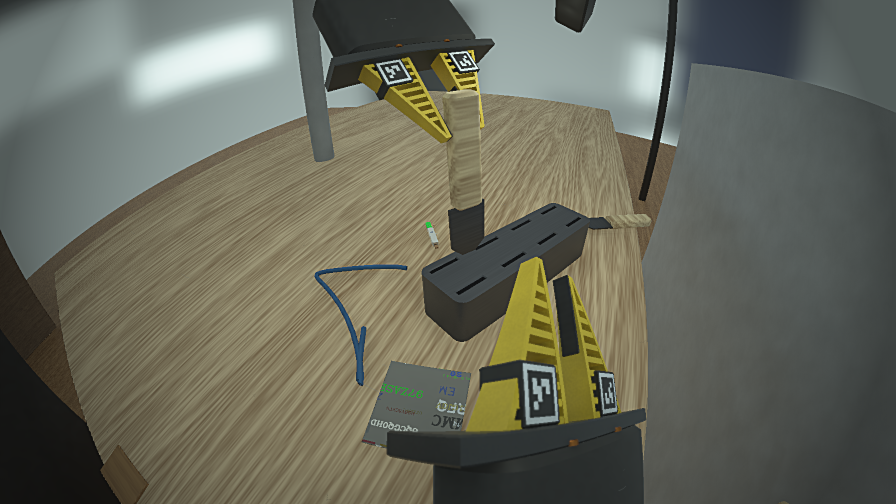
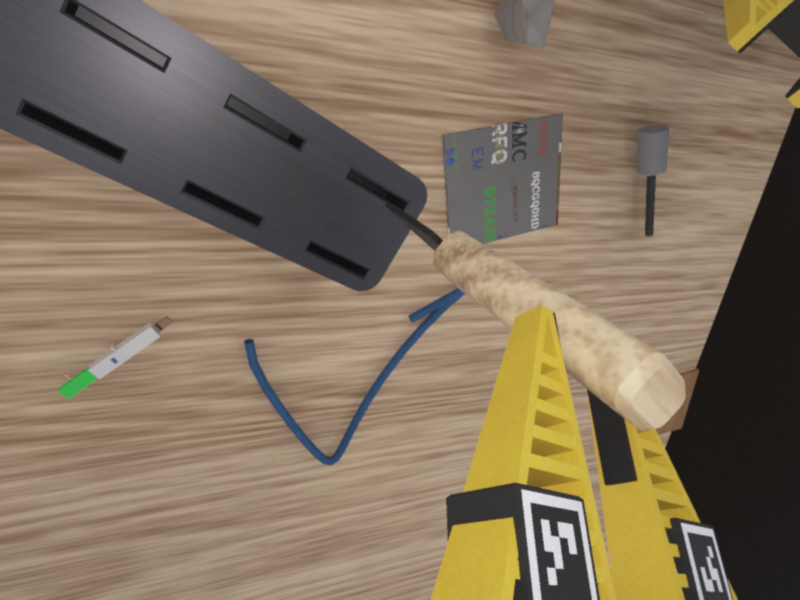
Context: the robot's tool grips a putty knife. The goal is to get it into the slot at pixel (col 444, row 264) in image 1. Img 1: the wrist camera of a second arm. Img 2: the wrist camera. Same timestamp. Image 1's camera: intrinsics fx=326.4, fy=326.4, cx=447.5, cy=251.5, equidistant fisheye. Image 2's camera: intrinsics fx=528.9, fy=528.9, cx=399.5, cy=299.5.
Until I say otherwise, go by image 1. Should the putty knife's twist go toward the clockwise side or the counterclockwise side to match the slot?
counterclockwise

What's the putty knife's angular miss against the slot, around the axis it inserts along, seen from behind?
11 degrees clockwise

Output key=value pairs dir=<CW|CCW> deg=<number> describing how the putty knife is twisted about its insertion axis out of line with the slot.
dir=CW deg=11

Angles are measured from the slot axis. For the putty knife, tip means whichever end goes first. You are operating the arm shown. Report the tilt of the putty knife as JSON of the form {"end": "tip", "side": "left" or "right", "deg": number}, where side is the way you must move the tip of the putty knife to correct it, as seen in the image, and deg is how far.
{"end": "tip", "side": "left", "deg": 3}

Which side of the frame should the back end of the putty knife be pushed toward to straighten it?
Right

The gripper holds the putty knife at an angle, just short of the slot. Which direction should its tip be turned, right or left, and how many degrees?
Left, 3 degrees

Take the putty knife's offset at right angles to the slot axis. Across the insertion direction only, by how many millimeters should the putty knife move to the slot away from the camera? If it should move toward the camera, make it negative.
+20.9 mm

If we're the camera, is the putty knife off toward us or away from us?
toward us

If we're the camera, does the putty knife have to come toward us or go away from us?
away from us

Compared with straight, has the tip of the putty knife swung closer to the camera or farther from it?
farther

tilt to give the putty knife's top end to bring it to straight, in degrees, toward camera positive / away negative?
-3°

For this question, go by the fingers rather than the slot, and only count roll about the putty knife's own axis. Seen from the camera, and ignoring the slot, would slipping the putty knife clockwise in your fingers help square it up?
No

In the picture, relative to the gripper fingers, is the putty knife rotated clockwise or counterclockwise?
It's rotated clockwise.

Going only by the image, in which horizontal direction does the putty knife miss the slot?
Rightward

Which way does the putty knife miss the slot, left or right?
right
